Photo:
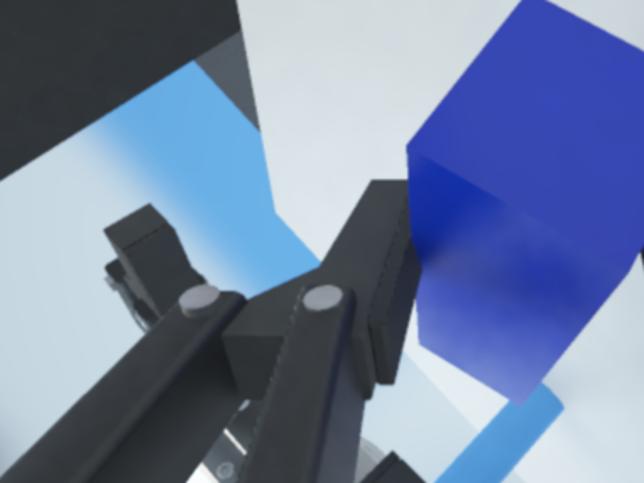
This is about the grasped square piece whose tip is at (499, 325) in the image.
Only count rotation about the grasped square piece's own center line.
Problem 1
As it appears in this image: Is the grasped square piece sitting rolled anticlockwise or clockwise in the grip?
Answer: clockwise
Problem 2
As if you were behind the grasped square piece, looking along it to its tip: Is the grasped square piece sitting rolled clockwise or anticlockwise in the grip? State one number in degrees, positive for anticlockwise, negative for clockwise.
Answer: -29
